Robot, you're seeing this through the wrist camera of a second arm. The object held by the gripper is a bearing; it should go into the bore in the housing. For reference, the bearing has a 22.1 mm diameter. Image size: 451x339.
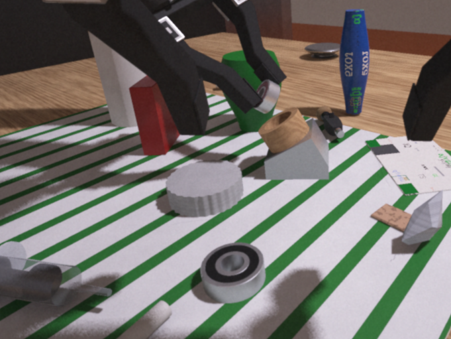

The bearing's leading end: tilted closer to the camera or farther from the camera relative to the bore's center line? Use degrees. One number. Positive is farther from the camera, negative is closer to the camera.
13

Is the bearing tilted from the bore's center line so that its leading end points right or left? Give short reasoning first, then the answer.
Leading end at (270, 99)
10 mm back along its center line: (258, 92)
If it were straight, that would be at (263, 87)
The difference has a component of 6.7 px left
At about 1.45 px/mm, that's 6.7 / 1.45 = 4.6 mm
Its rear end leans asin(4.6 / 10) = 27° that way, so its leading end points right
=> Right

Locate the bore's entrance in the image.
(277, 120)

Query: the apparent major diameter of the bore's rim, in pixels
31 px

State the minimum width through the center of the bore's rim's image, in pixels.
8 px

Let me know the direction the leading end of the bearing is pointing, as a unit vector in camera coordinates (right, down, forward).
[0.79, 0.39, 0.47]

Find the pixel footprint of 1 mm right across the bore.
1.4

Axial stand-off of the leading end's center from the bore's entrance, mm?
16.5 mm

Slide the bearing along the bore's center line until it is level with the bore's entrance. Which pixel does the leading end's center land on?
(283, 118)
